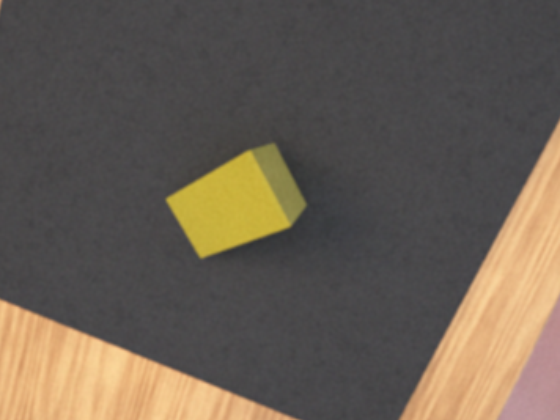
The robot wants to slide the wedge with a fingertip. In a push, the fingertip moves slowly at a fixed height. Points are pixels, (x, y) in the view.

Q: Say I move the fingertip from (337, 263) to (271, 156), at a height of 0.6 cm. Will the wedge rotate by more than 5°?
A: Yes.
